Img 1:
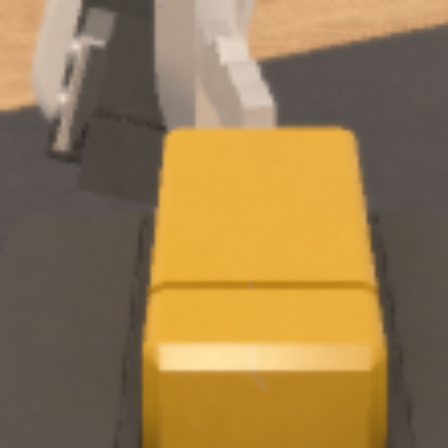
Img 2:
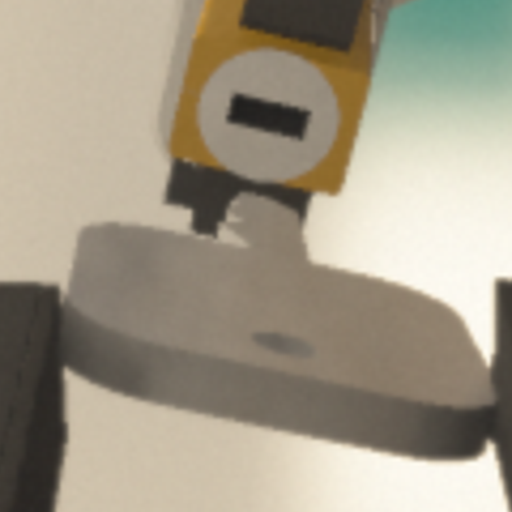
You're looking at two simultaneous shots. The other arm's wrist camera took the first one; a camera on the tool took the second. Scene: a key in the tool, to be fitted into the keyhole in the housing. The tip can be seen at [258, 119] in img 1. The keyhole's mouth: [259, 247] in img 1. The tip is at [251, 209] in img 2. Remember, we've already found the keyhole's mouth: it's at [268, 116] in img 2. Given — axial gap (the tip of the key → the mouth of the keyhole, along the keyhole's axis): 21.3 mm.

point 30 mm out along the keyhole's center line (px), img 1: [256, 78]
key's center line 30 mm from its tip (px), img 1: [195, 16]
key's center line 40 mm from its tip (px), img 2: [278, 368]
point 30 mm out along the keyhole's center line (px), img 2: [244, 253]
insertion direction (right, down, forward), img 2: [0.09, -0.29, 0.95]
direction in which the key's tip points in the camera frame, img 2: [-0.02, -0.13, 0.99]
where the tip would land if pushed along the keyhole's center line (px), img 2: [267, 117]
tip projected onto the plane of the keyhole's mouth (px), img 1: [261, 246]

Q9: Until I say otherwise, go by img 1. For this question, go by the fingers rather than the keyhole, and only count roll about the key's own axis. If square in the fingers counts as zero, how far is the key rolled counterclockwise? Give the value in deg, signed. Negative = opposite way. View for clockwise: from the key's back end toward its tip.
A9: -14

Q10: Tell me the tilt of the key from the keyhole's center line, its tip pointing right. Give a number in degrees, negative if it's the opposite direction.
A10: +11

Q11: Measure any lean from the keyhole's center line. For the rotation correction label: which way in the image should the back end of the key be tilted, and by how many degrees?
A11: Right, 11°

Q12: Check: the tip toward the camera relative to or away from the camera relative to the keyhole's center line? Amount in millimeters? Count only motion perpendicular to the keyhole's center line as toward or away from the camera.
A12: toward, 0.1 mm

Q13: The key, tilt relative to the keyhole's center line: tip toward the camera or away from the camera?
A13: toward

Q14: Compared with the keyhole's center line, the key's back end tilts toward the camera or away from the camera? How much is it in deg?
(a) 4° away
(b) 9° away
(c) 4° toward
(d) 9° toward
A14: a
